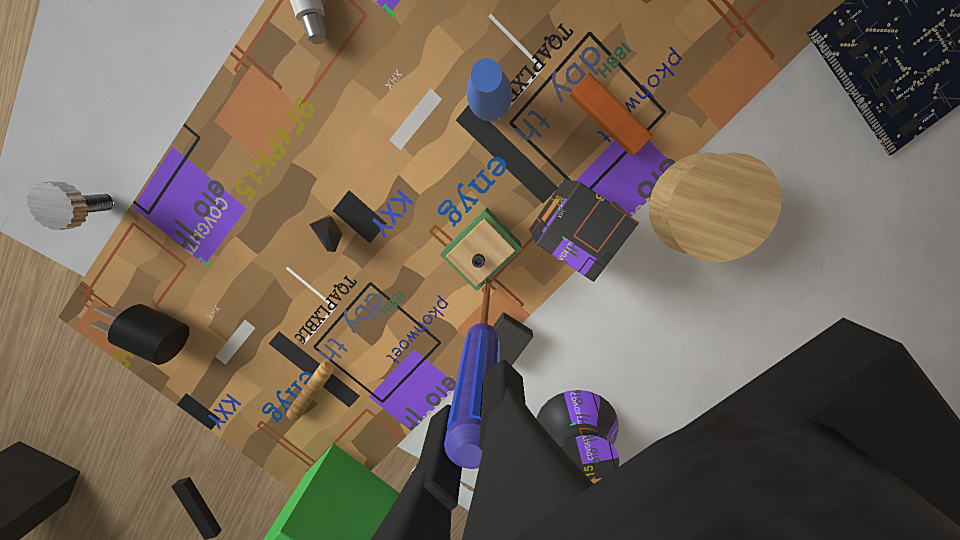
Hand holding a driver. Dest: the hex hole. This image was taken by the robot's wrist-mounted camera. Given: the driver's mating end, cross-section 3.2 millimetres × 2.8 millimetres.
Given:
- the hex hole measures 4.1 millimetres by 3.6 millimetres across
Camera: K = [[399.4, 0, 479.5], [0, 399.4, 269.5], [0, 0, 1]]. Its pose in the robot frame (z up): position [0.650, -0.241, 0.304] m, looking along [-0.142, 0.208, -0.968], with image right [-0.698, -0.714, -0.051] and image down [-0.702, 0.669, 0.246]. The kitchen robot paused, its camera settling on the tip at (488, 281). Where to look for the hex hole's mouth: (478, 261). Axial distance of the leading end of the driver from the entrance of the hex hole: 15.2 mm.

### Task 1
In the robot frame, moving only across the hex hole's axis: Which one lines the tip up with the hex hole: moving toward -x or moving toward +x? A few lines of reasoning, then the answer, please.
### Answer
Move to the right ≈ -6.4 mm, along [-0.70, -0.71, 0.00]
Move toward the bottom of the picture ≈ -7.5 mm, along [-0.71, 0.70, 0.00]
x: -6.4 × -0.7 + -7.5 × -0.71 = 9.8 mm
Final answer: +x

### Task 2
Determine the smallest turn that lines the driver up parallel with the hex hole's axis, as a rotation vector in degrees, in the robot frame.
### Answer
[0, 0, 0]

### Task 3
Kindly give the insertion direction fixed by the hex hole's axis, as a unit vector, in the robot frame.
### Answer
[0.00, 0.00, -1.00]

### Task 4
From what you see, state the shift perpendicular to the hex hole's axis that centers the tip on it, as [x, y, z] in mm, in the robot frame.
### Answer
[9.9, -0.7, 0.0]

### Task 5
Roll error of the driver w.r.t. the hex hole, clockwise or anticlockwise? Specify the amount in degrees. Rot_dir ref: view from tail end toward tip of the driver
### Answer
Hard to tell from this view: somewhere between 16° clockwise and 28° anticlockwise. I'd look again from closer, or from another side.

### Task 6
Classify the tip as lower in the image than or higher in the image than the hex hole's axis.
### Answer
lower

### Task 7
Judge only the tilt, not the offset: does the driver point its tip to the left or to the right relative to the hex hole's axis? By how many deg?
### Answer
0°
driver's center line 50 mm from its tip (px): (485, 311)
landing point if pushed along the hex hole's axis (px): (489, 274)
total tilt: 0°
